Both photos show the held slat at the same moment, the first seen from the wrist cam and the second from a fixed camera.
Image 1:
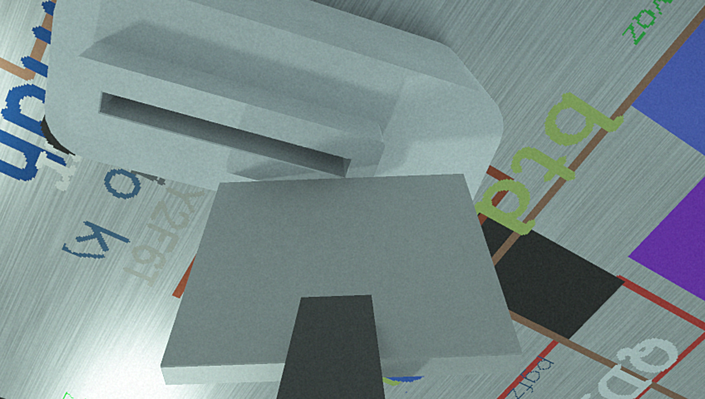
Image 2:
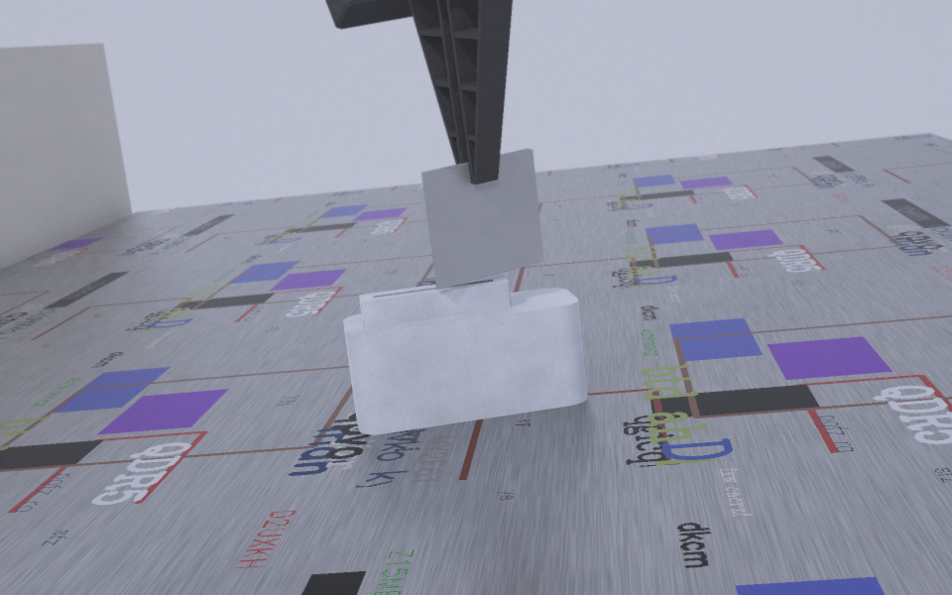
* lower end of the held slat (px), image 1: (341, 185)
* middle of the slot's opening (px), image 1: (229, 137)
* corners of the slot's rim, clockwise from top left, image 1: (102, 92), (351, 160), (345, 178), (99, 112)
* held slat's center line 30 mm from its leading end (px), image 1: (341, 272)
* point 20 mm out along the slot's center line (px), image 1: (217, 177)
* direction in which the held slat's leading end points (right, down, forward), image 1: [-0.02, -0.54, 0.84]
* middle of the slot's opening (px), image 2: (433, 288)
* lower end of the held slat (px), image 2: (491, 274)
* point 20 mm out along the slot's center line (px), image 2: (428, 245)
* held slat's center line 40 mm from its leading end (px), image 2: (481, 188)
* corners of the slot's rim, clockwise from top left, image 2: (373, 295), (491, 279), (493, 281), (373, 297)
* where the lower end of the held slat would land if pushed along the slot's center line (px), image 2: (492, 281)
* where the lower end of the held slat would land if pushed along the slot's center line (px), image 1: (341, 178)
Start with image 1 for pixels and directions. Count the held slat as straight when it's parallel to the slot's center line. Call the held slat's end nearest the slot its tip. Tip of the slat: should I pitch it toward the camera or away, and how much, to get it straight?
Away, 5°
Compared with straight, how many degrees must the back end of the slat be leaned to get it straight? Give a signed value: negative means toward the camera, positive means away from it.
-5°
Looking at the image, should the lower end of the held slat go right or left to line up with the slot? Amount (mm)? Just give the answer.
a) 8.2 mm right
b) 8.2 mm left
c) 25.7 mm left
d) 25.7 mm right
c
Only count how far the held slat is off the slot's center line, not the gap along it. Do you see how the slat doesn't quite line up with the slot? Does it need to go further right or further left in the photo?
It needs to go further left.
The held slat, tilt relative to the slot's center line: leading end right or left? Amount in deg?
right, 2°
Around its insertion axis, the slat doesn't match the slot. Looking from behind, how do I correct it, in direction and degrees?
Clockwise by 20°
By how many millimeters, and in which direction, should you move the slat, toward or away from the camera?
7.9 mm toward the camera
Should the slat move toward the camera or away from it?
toward
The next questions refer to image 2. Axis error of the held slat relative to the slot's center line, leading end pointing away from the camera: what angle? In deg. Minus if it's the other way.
6
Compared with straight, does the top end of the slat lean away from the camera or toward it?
toward
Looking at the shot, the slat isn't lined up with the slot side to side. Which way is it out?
Right
